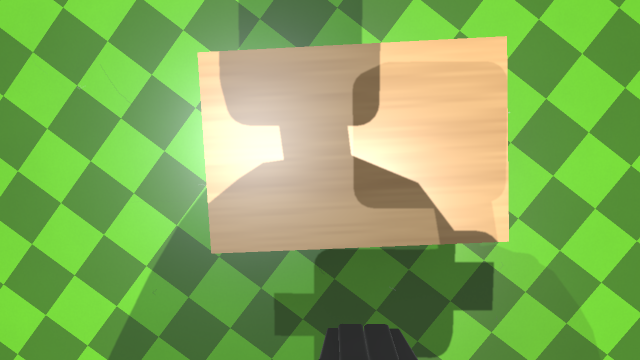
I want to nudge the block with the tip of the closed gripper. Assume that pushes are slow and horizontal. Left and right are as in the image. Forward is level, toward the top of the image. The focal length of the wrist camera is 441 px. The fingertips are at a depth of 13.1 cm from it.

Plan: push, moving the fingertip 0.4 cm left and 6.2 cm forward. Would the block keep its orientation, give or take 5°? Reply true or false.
true
